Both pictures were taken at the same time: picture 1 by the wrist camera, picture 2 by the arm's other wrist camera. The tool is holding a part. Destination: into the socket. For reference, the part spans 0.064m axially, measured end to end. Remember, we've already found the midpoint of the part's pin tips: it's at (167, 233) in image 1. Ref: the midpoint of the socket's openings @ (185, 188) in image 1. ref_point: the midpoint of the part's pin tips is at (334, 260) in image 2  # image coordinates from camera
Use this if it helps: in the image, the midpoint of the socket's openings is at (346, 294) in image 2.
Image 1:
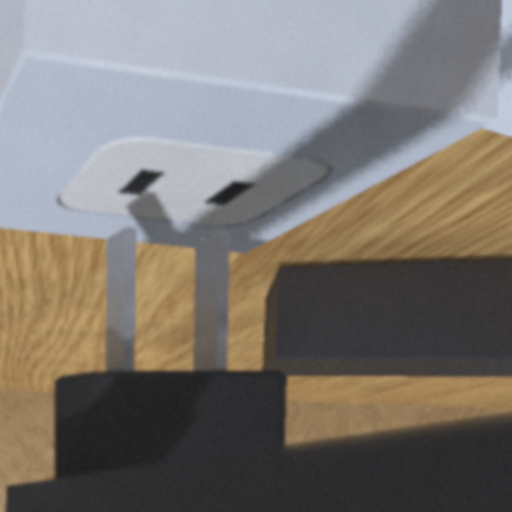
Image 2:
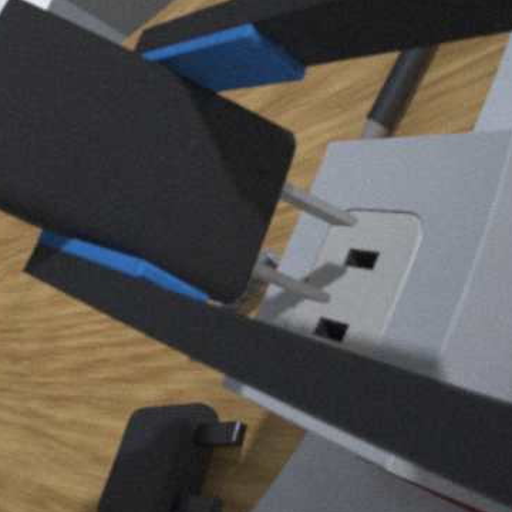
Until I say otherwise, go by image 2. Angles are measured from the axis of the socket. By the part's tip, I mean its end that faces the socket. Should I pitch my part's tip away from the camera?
Yes.
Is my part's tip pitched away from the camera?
No.
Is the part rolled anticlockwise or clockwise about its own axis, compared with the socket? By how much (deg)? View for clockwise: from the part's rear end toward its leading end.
0 deg
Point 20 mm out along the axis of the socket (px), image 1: (178, 336)
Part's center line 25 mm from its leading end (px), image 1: (164, 424)
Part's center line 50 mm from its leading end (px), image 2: (59, 131)
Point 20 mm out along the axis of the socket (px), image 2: (263, 243)
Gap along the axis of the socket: 7 mm
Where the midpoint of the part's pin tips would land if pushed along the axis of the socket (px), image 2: (361, 277)
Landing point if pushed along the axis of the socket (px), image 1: (169, 179)
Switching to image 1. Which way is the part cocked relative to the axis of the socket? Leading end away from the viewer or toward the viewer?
Toward
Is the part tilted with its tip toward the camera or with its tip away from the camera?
It's tilted 6° with its tip toward the camera.
